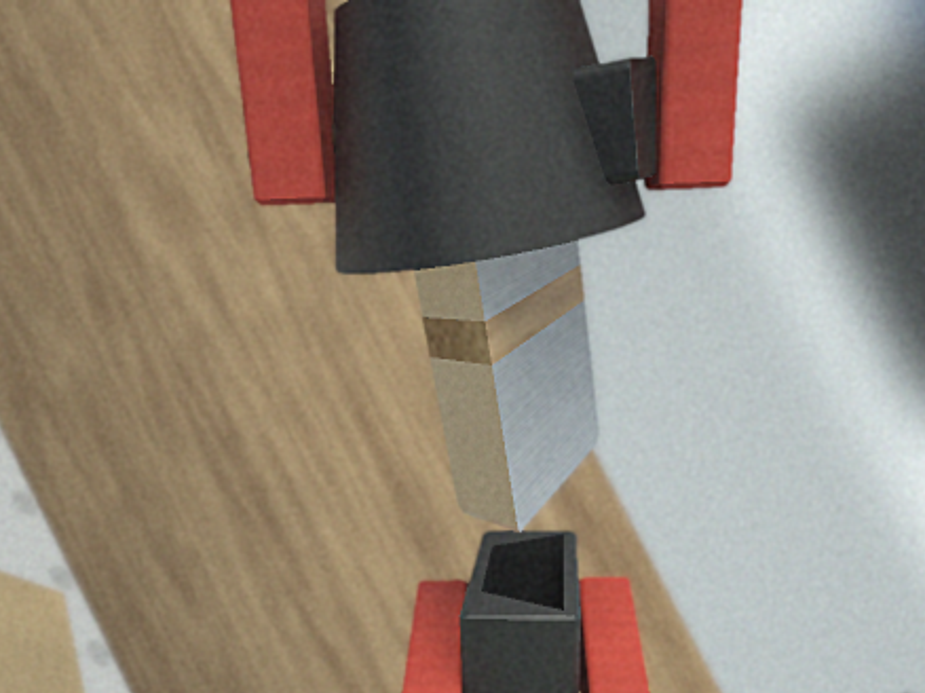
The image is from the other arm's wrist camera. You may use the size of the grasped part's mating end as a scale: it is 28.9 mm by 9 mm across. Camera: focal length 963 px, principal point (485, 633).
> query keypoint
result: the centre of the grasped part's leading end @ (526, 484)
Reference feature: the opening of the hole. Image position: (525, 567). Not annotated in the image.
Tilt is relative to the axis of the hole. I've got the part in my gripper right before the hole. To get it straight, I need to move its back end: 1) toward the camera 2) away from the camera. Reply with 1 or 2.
2
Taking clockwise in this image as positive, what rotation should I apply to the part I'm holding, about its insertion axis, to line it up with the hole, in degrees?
-19°
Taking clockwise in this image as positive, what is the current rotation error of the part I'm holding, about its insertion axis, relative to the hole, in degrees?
+19°
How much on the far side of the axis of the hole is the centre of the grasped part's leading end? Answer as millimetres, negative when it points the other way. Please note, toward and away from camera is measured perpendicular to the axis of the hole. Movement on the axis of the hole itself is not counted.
-6.7
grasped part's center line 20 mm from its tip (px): (498, 301)
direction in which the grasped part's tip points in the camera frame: [0.16, 0.88, 0.46]
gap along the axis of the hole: 12.0 mm
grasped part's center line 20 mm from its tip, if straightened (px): (525, 297)
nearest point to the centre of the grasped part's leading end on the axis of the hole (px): (524, 471)
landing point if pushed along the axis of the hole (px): (526, 585)
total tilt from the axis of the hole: 10°
